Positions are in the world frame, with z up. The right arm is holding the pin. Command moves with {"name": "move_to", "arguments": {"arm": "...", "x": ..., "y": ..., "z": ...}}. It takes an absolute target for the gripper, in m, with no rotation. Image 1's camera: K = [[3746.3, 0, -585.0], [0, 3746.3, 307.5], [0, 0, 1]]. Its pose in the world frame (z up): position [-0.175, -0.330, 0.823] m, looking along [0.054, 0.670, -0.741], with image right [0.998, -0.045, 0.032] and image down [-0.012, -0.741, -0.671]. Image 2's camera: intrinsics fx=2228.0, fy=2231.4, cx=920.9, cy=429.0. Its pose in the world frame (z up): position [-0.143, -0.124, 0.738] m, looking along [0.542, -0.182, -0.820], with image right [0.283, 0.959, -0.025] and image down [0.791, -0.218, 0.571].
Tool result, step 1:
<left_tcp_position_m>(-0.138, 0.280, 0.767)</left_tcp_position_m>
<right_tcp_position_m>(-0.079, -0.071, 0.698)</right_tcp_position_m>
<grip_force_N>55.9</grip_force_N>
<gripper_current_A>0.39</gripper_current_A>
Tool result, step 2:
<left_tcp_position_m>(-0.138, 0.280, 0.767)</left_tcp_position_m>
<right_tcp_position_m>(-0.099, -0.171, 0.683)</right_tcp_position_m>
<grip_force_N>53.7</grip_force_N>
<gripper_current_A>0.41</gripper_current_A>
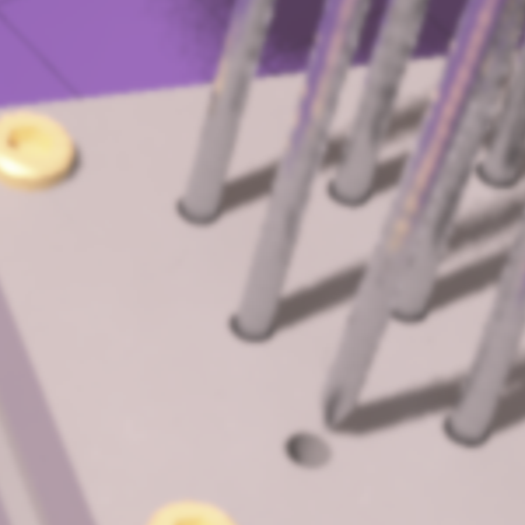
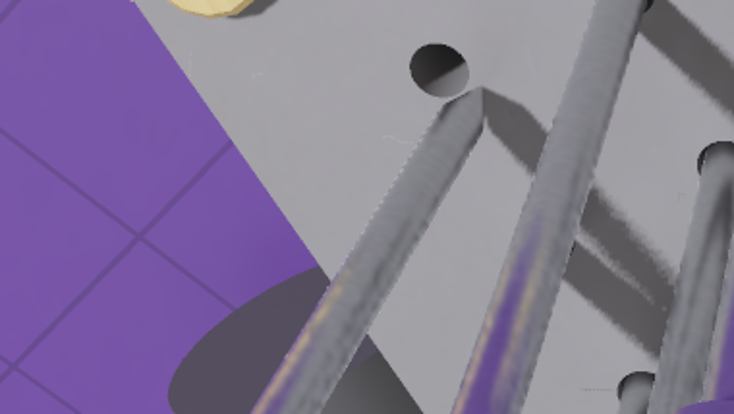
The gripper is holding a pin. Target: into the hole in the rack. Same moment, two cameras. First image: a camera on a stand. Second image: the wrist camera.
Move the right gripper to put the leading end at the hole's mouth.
{"name": "move_to", "arguments": {"arm": "right", "x": -0.101, "y": -0.173, "z": 0.683}}
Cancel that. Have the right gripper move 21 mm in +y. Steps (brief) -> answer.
Now at (-0.099, -0.171, 0.683)
Move by (0.000, 0.021, 0.000)
x: -0.099 + 0.000 = -0.099
y: -0.171 + 0.021 = -0.150
z: 0.683 + 0.000 = 0.683
So: {"name": "move_to", "arguments": {"arm": "right", "x": -0.099, "y": -0.150, "z": 0.683}}
